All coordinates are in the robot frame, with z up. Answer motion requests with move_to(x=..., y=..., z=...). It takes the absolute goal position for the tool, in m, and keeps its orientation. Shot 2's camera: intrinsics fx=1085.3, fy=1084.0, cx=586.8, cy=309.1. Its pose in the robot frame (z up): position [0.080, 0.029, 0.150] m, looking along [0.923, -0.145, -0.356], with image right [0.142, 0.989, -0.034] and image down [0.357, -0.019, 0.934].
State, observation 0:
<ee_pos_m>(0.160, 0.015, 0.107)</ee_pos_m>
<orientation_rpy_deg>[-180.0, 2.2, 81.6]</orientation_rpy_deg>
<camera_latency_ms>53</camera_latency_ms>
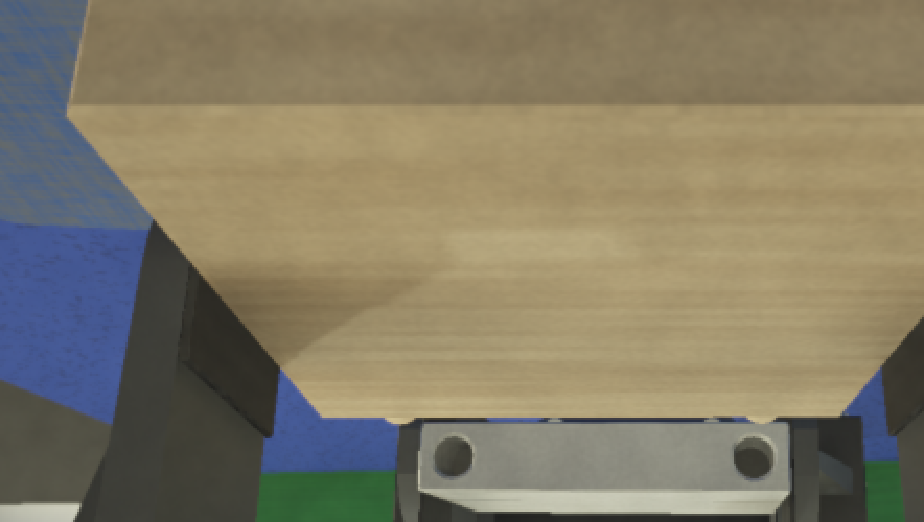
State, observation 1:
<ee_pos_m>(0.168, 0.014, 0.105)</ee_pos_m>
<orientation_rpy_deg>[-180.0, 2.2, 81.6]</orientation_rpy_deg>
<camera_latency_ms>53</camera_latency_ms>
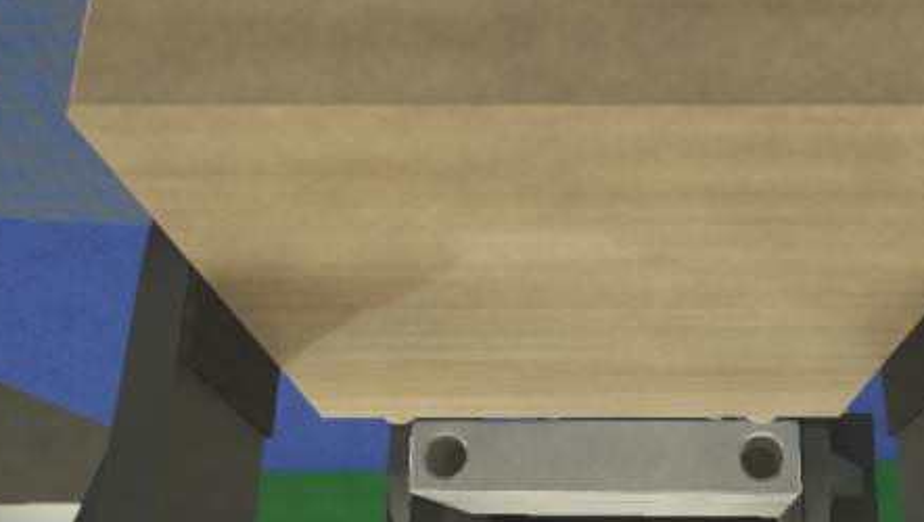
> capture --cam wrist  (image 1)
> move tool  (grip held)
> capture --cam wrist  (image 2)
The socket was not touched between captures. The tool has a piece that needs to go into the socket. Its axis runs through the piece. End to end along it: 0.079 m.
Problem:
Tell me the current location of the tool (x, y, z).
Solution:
(0.168, 0.014, 0.105)
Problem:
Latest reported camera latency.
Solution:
53 ms
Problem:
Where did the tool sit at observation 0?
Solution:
(0.160, 0.015, 0.107)
